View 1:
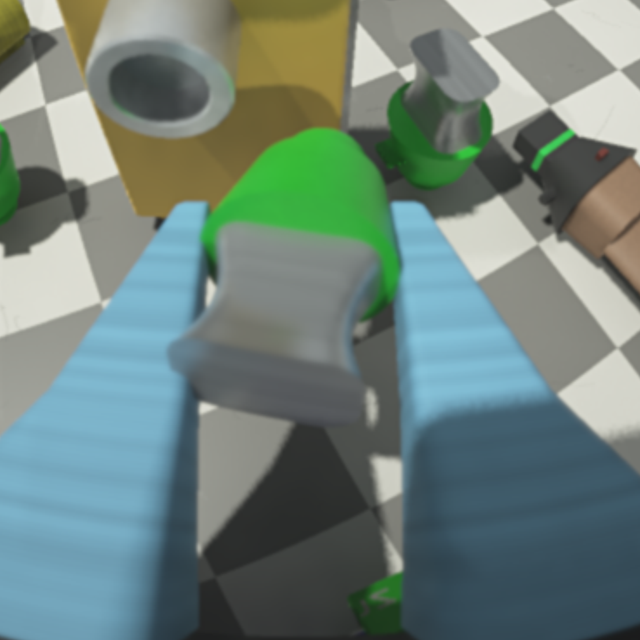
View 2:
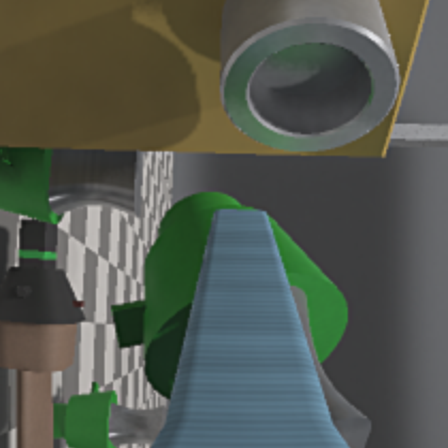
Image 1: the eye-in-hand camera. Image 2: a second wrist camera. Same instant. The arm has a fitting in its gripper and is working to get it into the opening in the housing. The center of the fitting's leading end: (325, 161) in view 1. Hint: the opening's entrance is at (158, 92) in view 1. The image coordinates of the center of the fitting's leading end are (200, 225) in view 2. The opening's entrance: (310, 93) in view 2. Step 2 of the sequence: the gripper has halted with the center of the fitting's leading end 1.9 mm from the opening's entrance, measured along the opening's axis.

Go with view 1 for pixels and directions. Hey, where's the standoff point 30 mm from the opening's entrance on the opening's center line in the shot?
(114, 342)

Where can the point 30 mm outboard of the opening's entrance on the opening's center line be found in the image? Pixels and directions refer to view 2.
(342, 387)

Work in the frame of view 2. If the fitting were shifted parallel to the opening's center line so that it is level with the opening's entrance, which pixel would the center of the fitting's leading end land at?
(201, 212)

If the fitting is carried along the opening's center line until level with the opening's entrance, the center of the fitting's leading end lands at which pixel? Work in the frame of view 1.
(325, 149)

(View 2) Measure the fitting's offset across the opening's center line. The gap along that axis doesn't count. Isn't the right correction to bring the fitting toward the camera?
Yes

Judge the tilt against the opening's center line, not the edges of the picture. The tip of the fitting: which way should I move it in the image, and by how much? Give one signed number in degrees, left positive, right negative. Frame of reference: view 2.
-17°

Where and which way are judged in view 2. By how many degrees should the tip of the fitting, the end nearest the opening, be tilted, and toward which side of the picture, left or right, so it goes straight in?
17° to the right

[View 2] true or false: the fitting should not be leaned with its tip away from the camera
true
